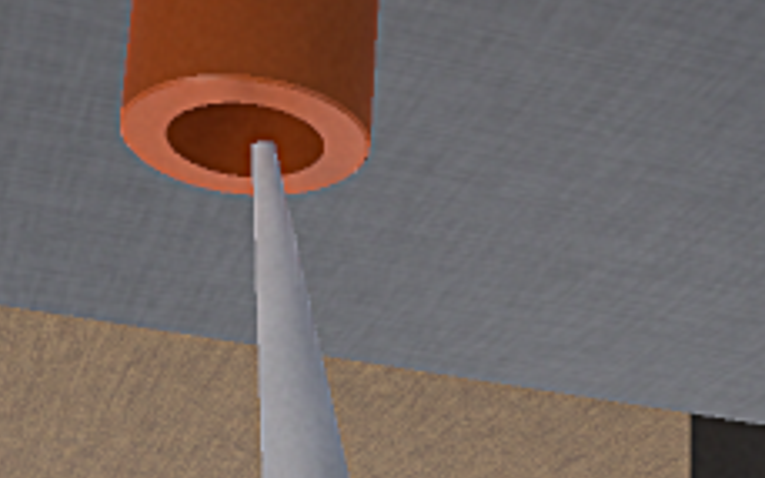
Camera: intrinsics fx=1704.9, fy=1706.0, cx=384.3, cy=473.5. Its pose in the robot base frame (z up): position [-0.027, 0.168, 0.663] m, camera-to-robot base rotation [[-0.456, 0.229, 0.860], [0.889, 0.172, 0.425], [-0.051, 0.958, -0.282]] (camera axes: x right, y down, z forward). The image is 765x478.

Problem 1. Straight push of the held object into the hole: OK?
Not yet. Tilt the held object's tail end 12° left and 12° toward the camera, pivoting on its tip. Move the held object 1.8 mm left. Then guide it straight in.

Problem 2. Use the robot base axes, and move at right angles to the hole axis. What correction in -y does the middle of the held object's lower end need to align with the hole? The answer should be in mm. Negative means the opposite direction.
1.5

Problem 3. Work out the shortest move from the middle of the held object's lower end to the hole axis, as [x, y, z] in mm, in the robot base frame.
[1.3, -1.5, 0.0]

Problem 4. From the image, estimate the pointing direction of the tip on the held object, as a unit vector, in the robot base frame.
[-0.12, -0.26, -0.96]

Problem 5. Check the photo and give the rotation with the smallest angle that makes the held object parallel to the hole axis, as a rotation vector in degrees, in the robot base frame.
[15, -7, 0]
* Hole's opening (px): (245, 141)
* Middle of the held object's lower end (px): (263, 144)
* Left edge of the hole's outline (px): (165, 134)
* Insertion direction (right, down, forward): [0.05, -0.96, 0.28]
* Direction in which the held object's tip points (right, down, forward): [-0.13, -0.99, 0.06]

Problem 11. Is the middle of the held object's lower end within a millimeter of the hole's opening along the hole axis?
Yes
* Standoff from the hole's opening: 0.5 mm
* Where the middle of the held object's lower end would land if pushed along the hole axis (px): (263, 140)
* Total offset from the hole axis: 1.9 mm
